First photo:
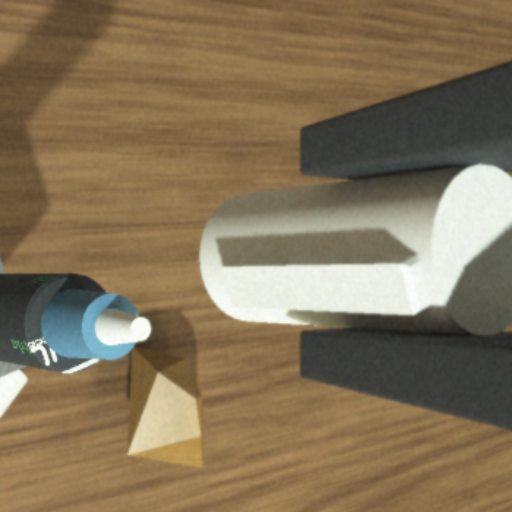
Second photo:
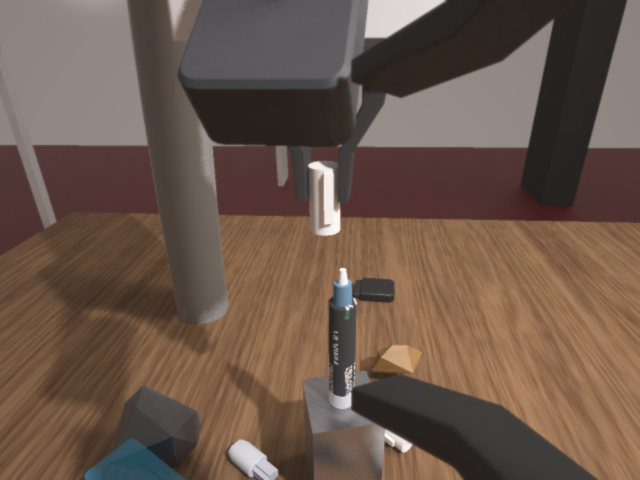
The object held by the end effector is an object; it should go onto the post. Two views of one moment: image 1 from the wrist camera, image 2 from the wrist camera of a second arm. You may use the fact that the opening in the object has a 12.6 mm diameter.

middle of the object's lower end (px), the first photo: (250, 257)
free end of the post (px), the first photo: (140, 329)
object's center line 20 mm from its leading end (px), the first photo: (365, 253)
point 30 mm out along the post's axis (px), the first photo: (273, 340)
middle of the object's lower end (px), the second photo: (325, 229)
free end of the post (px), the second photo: (342, 269)
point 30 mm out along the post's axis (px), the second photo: (343, 220)
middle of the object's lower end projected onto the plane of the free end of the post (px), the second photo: (325, 266)
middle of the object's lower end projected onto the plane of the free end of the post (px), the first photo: (151, 260)
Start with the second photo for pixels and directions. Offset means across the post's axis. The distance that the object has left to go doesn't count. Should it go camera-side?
Yes.
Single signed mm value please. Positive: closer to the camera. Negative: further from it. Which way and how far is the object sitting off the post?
-3
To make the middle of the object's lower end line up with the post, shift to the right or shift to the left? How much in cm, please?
1.0 cm right
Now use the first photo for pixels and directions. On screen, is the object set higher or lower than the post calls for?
higher
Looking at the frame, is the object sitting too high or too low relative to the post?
Too high
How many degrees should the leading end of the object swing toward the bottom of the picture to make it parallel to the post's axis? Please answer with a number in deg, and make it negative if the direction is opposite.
0
